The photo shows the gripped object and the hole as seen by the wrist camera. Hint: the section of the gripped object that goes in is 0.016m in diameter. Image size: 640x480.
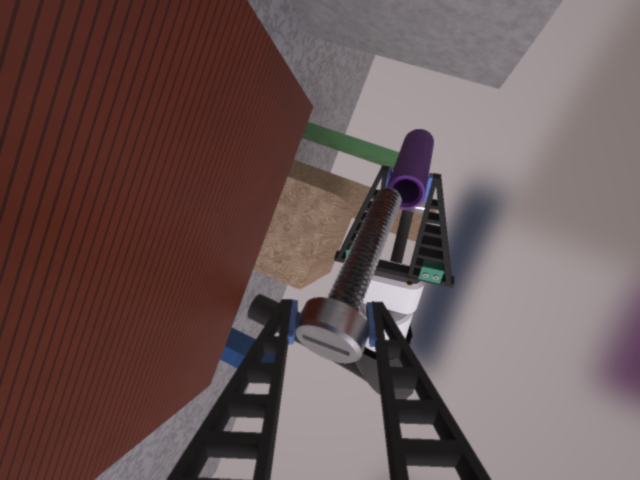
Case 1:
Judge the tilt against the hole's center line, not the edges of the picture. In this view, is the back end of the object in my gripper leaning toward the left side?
Yes
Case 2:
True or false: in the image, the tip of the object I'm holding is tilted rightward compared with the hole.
True
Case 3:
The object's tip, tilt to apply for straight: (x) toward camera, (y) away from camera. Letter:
y
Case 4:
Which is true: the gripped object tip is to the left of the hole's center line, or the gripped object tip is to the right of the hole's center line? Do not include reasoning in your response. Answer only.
Left
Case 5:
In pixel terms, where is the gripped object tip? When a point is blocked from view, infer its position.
(388, 197)
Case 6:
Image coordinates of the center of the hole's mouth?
(405, 192)
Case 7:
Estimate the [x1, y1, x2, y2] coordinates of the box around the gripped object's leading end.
[377, 187, 400, 207]
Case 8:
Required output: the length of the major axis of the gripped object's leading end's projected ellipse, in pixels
24
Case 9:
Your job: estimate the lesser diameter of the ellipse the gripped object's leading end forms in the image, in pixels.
19
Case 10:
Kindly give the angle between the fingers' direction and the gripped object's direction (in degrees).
24.5
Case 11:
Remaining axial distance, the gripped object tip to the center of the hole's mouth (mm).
10.1 mm
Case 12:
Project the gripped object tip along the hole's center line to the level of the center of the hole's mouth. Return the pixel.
(391, 189)
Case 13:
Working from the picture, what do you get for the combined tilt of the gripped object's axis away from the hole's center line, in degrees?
10.4
